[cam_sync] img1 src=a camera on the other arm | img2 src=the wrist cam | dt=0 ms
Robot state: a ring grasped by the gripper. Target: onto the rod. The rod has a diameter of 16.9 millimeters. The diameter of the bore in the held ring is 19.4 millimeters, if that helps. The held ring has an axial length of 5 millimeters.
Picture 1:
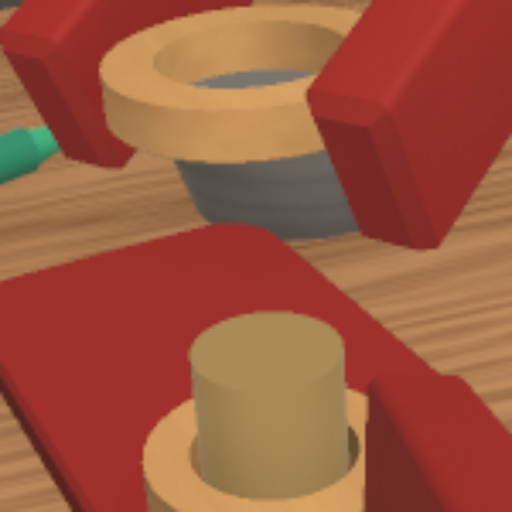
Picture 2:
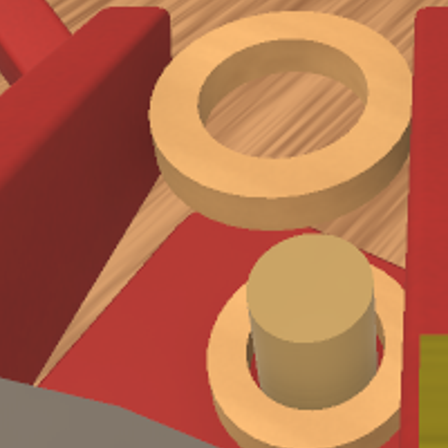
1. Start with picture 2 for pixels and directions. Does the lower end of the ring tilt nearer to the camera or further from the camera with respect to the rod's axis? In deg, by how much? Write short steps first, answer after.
Lower end at (286, 128)
10 mm back along its center line: (280, 64)
If it were straight, that would be at (280, 65)
The difference has a component of 0.3 px further from the camera
At about 6.07 px/mm, that's 0.3 / 6.07 = 0.0 mm
Its back end leans asin(0.0 / 10) = 0° that way
Answer: 0°
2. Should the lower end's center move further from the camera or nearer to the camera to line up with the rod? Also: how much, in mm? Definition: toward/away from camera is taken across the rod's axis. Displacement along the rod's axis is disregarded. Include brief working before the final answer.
Picture 2: lower end at (286, 128), rod at (310, 285)
Picture 1: lower end at (254, 103), rod at (266, 349)
Let g be the gap along the axis, d the offset away from picture 2's camera, and s the offset to the right in picture 2
s ≈ -1.0 mm
In picture 2 it looks 17.6 mm out along the axis: 0.59 g + 0.8 d = 17.6
In picture 1 it looks 24.7 mm out along the axis: 0.86 g - 0.45 d + 0.25 s = 24.7
Solving: g = 29.2 mm, d = 0.4 mm
Answer: Nearer, 0.4 mm
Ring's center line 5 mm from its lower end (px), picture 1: (250, 56)
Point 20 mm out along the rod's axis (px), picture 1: (253, 183)
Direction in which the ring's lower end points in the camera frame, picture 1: [0.11, 0.89, 0.44]
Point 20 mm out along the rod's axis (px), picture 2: (300, 182)
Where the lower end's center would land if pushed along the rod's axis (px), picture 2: (302, 284)
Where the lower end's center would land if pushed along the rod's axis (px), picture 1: (272, 352)
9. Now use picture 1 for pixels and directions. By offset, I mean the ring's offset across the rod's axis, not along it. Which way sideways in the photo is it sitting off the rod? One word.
right
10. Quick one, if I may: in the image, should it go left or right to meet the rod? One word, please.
left
